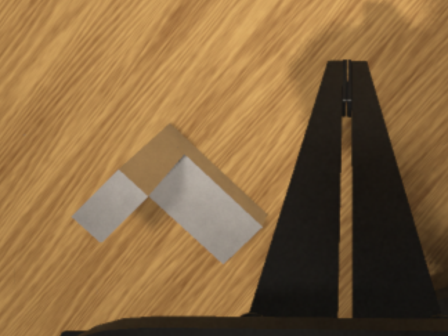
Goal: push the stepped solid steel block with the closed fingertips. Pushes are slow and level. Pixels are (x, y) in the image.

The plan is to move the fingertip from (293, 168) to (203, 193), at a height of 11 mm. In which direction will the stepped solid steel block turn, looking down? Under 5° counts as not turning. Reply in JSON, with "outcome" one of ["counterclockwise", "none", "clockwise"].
{"outcome": "clockwise"}
